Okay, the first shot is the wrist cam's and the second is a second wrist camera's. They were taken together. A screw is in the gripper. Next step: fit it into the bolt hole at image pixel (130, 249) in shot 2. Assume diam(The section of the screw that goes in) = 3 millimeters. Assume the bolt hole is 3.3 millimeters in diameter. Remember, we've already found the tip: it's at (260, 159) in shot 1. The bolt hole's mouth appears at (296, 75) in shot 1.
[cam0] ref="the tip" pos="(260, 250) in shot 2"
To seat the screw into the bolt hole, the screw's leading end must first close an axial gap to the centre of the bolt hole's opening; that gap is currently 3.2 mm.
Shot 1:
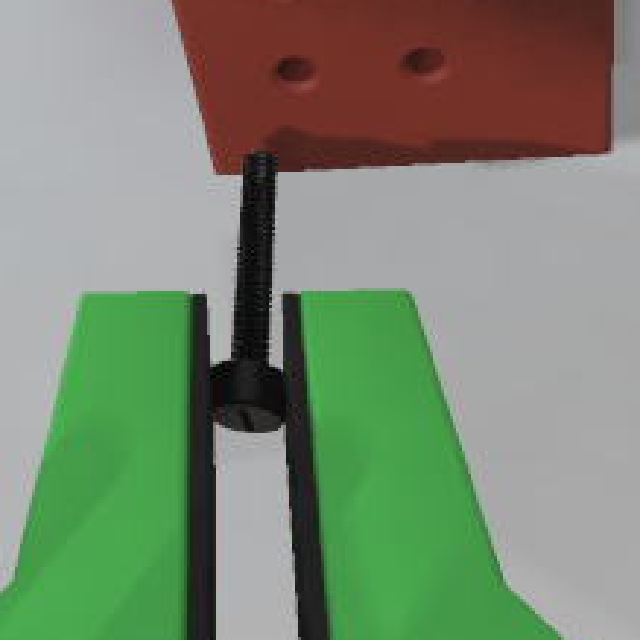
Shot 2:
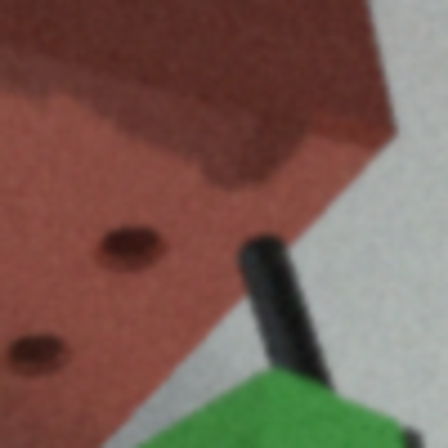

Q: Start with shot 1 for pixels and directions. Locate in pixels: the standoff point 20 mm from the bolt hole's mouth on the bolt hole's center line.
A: (304, 305)

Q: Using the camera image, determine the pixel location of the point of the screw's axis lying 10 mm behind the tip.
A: (253, 279)

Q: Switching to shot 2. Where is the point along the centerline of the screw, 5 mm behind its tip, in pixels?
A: (285, 326)

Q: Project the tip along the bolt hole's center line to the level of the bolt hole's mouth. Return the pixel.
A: (252, 200)

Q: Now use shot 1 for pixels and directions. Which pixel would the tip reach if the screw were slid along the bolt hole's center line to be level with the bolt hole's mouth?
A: (260, 128)

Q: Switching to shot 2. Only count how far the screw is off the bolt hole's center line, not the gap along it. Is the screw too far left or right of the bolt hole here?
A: right

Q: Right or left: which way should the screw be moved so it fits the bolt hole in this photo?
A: left

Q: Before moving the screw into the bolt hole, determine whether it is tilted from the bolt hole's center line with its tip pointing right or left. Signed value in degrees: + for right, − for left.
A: -8

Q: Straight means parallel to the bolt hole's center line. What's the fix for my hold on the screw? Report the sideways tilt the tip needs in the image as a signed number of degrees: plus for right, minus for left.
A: 8°

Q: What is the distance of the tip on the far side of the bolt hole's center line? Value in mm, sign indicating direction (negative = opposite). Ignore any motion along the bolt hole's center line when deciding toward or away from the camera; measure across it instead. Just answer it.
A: -2.9

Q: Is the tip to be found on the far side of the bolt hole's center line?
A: No

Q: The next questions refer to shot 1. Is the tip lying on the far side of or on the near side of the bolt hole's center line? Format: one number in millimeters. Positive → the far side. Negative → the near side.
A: 6.9

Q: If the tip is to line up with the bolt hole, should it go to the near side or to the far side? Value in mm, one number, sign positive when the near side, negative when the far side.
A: 6.9

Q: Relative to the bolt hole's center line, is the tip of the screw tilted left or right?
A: Right

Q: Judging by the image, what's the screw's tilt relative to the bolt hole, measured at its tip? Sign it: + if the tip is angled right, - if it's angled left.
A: 3°
